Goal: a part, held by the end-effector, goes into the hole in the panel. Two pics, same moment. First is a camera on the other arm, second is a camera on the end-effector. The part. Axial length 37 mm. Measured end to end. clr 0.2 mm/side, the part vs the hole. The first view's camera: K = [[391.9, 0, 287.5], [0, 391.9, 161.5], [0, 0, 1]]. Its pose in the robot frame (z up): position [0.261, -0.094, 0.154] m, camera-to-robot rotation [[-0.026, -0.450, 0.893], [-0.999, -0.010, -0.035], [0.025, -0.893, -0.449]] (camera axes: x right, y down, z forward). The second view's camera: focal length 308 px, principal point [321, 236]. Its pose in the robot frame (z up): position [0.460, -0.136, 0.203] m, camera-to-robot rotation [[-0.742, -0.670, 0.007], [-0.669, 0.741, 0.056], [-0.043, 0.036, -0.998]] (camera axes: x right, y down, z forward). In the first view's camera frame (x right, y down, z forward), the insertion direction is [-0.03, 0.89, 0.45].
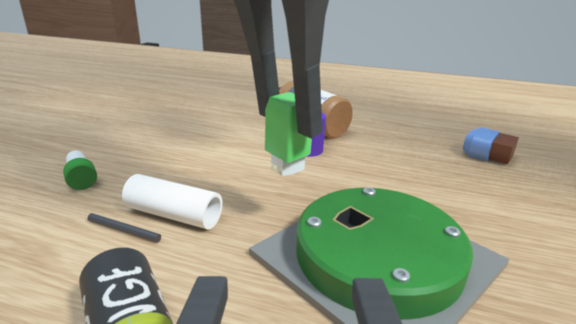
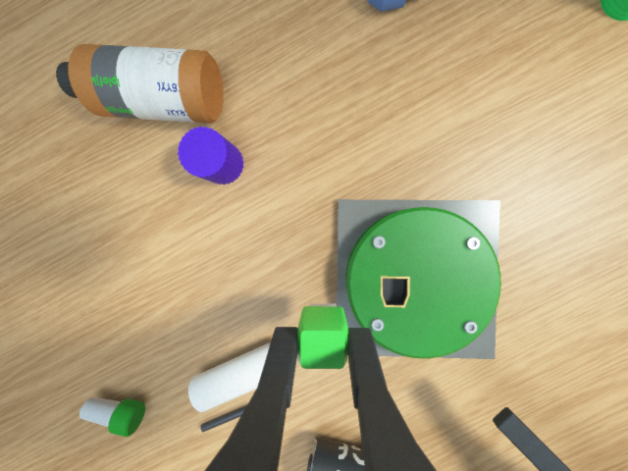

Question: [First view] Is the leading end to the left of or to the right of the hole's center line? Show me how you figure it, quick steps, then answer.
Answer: Leading end at [286, 168], hole at [351, 218]
Gap along the axis ≈ 15.3 mm
Pushed straight in, it lands at [285, 194]
Its miss has a component of 67.4 px to the left
Scale that way ≈ 2.01 px/mm
Offset = 67.4 / 2.01 = 33.5 mm
Answer: Left

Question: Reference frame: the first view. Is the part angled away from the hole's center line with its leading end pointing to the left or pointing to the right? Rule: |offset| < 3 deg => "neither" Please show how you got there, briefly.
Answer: Leading end at [286, 168]
30 mm back along its center line: [289, 112]
If it were straight, that would be at [287, 112]
The difference has a component of 1.8 px to the right
At about 2.13 px/mm, that's 1.8 / 2.13 = 0.8 mm
Its tail end leans asin(0.8 / 30) = 2° that way, so its leading end points to the left
Answer: neither

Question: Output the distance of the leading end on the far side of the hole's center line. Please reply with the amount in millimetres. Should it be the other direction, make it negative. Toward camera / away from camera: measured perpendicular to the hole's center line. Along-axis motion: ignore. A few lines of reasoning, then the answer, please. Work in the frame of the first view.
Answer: The first view: leading end at [286, 168], hole at [351, 218]
The second view: leading end at [322, 317], hole at [395, 291]
Let g be the gap along the axis, d the offset away from the first view's camera, and s the offset to the right in the first view
s ≈ -33.5 mm
In the first view it looks 19.9 mm out along the axis: 0.83 g + 0.56 d + 0.06 s = 19.9
In the second view it looks -12.7 mm out along the axis: 0.28 g - 0.96 d + 0.03 s = -12.7
Solving: g = 15.2 mm, d = 16.6 mm
Answer: 16.6

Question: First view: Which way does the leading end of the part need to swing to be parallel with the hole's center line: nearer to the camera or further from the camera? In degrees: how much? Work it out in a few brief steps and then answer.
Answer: If it were straight, the part would be seen about 62° from end-on
It's seen about 61° from end-on
Its tail end leans 62 - 61 = 1° nearer to the camera, so its leading end points further from the camera
Answer: Nearer, 1 deg
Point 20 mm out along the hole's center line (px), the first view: [356, 181]
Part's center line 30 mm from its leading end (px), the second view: [322, 342]
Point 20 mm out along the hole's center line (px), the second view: [403, 301]
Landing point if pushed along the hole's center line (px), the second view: [323, 308]
